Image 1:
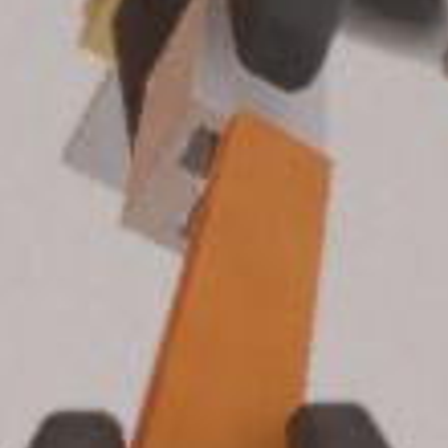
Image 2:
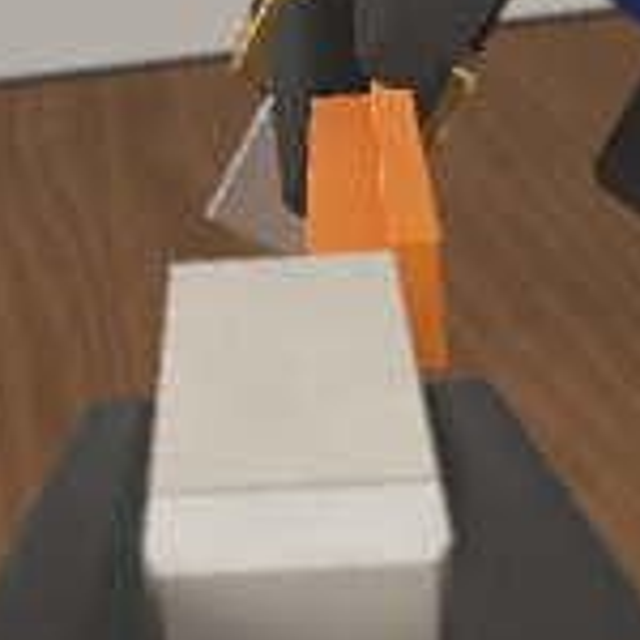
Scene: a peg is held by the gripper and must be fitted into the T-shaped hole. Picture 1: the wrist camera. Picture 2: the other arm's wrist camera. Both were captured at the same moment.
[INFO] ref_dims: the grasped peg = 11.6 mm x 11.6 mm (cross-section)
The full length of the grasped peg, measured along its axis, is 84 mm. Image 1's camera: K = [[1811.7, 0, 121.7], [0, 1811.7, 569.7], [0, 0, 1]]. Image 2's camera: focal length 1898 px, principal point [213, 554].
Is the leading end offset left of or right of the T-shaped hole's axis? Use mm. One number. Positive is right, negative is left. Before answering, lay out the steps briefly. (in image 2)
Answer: Leading end at [372, 308], T-shaped hole at [286, 358]
Gap along the axis ≈ 7.8 mm
Pushed straight in, it lands at [378, 344]
Its miss has a component of 92.8 px right
Scale that way ≈ 12.35 px/mm
Offset = 92.8 / 12.35 = 7.5 mm
Answer: 7.5

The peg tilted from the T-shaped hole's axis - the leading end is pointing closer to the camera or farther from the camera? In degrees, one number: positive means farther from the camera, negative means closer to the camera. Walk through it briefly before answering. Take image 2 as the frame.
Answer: Leading end at [372, 308]
50 mm back along its center line: [363, 171]
If it were straight, that would be at [345, 136]
The difference has a component of 36.4 px farther from the camera
At about 9.01 px/mm, that's 36.4 / 9.01 = 4.0 mm
Its rear end leans asin(4.0 / 50) = 5° that way, so its leading end points closer to the camera
Answer: -5

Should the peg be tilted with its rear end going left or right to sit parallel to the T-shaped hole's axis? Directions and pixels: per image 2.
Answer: left

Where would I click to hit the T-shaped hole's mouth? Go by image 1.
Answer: [221, 200]

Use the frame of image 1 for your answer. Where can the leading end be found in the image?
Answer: [258, 176]

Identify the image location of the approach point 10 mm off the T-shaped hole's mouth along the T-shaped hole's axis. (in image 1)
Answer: [218, 238]

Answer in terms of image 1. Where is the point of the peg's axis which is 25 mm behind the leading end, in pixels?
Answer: [239, 264]

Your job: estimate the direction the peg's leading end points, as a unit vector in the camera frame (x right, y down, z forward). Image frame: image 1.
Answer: [0.14, -0.52, 0.84]

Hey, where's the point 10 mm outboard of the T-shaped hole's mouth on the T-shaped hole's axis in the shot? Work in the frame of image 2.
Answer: [284, 312]

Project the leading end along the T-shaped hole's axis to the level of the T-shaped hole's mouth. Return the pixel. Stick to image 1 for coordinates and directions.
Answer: [260, 148]
